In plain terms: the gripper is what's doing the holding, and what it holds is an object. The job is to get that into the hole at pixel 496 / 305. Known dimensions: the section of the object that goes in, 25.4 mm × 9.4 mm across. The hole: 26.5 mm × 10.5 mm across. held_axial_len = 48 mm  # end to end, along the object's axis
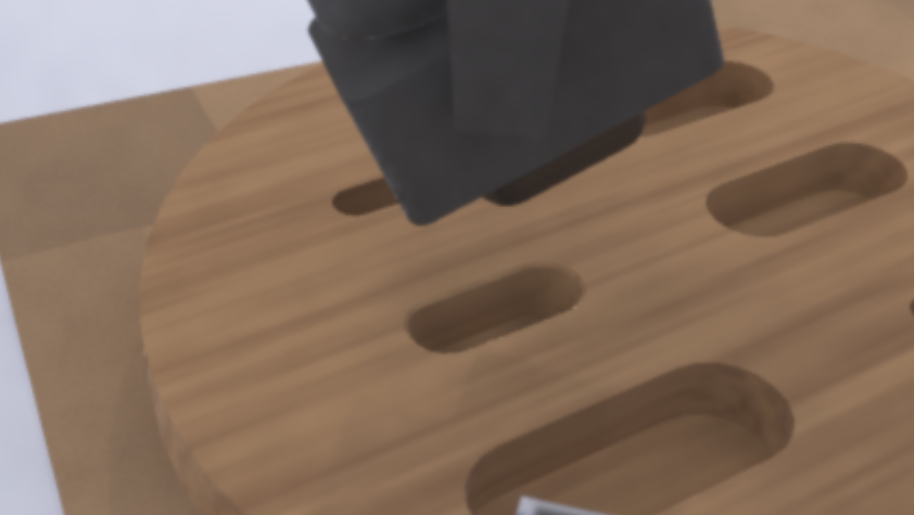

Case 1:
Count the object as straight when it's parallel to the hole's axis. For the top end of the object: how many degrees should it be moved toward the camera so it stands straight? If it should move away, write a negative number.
-15°
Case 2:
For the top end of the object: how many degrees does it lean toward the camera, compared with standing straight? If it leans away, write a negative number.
+15°
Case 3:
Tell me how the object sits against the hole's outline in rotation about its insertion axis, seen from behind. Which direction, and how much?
Clockwise, 12 degrees
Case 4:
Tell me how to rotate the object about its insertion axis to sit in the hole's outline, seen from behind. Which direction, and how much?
Counterclockwise, 12 degrees
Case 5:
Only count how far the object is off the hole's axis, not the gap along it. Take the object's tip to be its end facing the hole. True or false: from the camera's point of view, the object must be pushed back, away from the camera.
False
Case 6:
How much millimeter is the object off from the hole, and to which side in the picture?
7.3 mm to the right
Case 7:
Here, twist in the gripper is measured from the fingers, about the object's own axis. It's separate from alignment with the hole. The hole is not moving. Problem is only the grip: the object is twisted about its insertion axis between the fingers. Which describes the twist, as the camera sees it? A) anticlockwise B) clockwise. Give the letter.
A
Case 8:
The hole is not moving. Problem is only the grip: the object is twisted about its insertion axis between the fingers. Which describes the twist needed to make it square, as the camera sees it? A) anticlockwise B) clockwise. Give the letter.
B
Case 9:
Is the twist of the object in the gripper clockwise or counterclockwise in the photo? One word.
counterclockwise
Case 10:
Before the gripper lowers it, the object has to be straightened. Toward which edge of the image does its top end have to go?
Right
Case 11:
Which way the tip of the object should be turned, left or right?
It should be turned to the left.
